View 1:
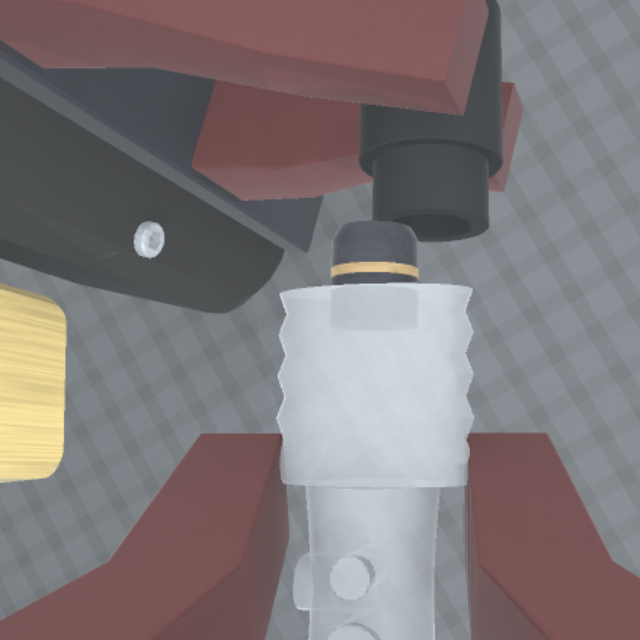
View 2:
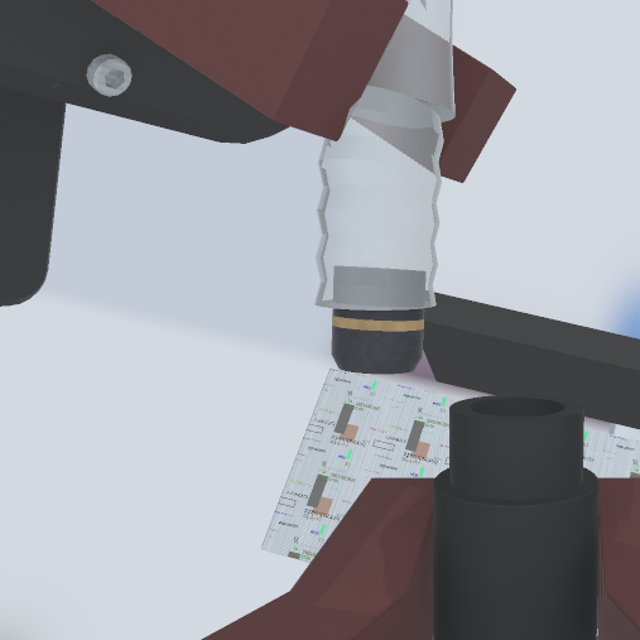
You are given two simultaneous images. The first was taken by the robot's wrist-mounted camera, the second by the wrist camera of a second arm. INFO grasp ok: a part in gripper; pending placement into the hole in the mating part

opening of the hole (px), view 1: (430, 226)
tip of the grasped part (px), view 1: (375, 229)

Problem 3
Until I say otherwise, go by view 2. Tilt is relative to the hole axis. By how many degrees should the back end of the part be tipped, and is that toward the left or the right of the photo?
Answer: 3°, toward the left.
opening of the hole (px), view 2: (517, 406)
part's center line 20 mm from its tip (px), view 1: (373, 459)
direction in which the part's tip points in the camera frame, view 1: [0.00, -0.99, 0.16]

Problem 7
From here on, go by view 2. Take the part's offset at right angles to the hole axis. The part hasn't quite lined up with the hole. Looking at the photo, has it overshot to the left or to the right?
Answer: It has overshot to the left.
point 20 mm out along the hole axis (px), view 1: (429, 422)
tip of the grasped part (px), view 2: (377, 368)
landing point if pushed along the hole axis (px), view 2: (377, 408)
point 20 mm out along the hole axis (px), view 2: (518, 181)
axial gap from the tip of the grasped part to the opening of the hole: 3.6 mm
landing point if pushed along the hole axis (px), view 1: (376, 190)
